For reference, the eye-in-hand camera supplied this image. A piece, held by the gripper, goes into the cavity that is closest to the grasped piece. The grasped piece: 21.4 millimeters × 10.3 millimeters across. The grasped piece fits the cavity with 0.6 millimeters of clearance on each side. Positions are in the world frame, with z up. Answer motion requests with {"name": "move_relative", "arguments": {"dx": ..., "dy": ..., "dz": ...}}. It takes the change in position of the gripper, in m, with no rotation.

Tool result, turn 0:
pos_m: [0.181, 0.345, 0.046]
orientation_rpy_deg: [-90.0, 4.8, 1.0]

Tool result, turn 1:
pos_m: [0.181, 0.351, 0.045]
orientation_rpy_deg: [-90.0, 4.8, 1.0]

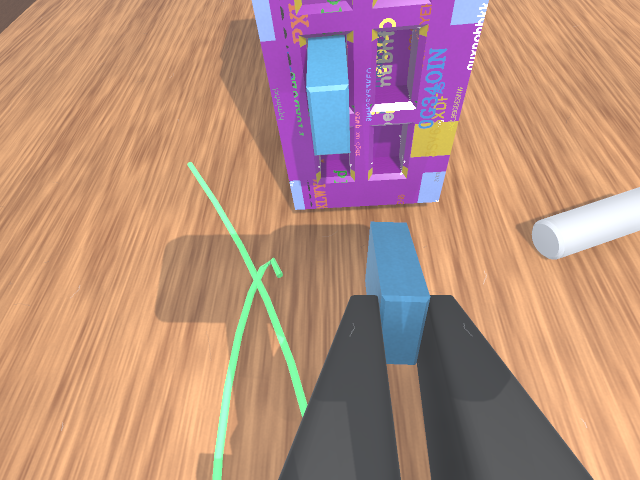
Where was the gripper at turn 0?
[0.181, 0.345, 0.046]
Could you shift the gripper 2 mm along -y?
{"name": "move_relative", "arguments": {"dx": 0.000, "dy": -0.002, "dz": 0.000}}
